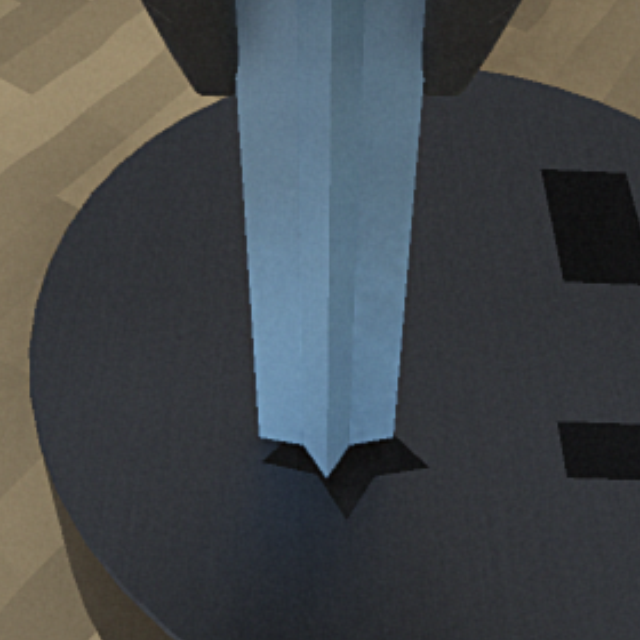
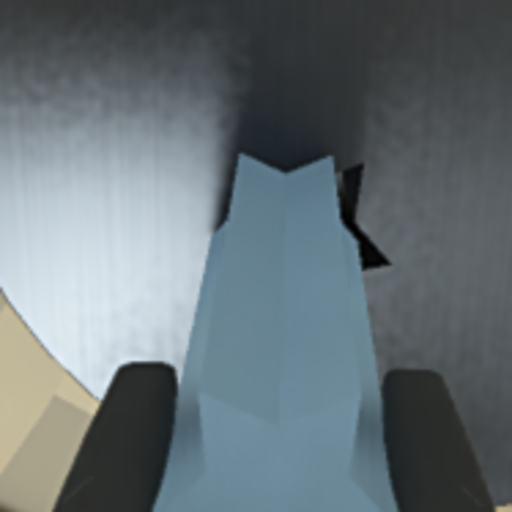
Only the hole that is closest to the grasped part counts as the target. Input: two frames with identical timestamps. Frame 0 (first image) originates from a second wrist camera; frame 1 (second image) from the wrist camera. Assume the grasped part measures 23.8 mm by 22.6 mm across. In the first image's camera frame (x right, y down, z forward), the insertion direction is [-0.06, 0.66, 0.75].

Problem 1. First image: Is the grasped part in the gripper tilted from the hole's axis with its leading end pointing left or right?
right
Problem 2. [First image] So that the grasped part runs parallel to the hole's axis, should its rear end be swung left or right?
right
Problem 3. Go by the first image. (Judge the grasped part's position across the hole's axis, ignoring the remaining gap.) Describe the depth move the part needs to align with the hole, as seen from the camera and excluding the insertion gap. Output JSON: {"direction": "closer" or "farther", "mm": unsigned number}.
{"direction": "closer", "mm": 3.4}
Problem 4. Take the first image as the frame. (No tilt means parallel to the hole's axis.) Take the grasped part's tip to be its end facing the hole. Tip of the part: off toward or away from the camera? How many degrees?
Toward, 3°
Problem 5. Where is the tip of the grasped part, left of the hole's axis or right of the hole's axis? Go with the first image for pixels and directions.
left
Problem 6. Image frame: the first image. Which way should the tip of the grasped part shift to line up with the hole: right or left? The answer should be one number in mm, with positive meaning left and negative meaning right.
-3.9
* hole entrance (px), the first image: [345, 441]
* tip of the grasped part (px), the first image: [326, 419]
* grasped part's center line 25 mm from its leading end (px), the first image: [327, 327]
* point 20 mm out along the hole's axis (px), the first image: [354, 375]
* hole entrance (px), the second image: [304, 236]
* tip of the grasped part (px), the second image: [284, 216]
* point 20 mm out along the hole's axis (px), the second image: [313, 280]
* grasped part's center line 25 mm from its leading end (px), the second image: [283, 261]
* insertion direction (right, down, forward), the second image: [-0.05, -0.44, 0.90]
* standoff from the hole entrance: 1.1 mm
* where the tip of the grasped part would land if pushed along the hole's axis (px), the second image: [284, 214]
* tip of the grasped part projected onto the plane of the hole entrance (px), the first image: [325, 422]
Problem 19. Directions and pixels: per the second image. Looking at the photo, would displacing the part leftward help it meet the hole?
No
